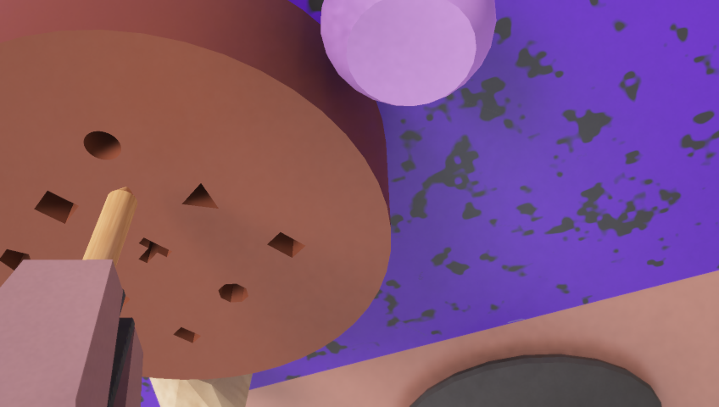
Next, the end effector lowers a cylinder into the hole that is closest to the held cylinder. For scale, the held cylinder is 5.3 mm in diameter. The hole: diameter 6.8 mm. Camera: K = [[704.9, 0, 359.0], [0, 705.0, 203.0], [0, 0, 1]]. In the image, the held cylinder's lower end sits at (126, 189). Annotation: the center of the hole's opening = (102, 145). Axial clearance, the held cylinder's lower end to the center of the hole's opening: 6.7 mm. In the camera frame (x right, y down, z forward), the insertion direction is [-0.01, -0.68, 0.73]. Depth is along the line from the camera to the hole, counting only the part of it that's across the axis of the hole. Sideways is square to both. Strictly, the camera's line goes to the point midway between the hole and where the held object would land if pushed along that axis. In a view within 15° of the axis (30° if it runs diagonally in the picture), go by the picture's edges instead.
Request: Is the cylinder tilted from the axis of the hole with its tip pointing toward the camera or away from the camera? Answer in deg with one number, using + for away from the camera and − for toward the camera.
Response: 0

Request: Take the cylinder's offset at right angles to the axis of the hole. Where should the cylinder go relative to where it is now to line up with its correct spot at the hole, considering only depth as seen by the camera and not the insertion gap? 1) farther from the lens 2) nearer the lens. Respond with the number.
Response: 2

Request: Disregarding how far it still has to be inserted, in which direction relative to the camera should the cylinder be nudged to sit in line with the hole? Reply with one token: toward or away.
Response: toward
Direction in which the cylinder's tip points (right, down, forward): [0.01, -0.68, 0.73]
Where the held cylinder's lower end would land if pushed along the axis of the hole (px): (134, 165)
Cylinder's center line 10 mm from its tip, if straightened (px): (113, 227)
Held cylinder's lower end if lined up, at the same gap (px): (92, 168)
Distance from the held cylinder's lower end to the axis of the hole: 7.0 mm
